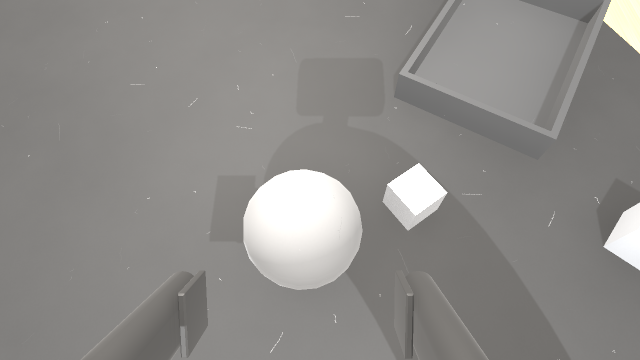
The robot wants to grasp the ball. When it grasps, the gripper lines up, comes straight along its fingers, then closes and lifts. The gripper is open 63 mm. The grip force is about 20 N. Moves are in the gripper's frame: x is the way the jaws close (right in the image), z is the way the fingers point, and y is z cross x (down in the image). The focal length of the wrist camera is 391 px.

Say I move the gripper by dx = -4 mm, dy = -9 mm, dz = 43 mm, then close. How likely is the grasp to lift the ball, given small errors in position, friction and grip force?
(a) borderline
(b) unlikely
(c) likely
a

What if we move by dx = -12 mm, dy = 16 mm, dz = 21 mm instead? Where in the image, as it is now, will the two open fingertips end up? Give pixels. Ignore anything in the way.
(194, 314) and (353, 314)

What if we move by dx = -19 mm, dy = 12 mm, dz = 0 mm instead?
(154, 332) and (338, 332)
